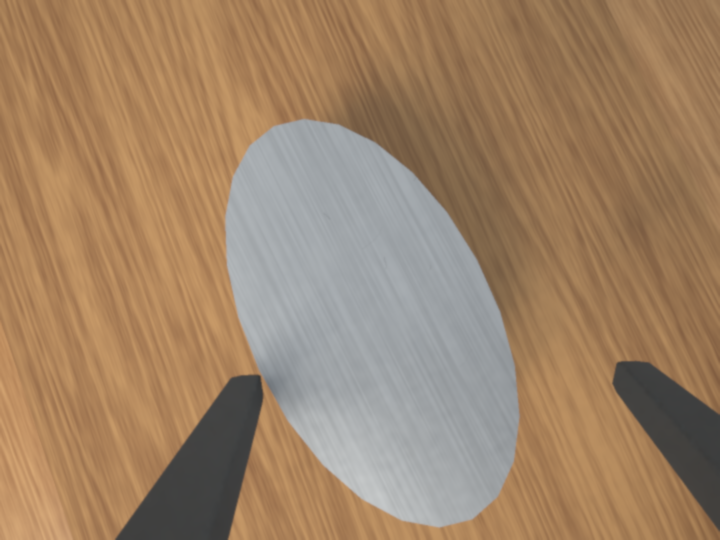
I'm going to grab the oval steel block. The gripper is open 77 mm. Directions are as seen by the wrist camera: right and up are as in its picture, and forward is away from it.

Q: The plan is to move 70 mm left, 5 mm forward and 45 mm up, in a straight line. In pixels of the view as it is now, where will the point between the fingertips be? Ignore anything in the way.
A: (127, 177)

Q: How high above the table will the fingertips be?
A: 39 mm

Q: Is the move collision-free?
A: No

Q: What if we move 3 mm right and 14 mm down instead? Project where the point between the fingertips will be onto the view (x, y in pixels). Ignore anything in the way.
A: (451, 443)

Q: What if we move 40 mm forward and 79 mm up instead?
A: (416, 87)
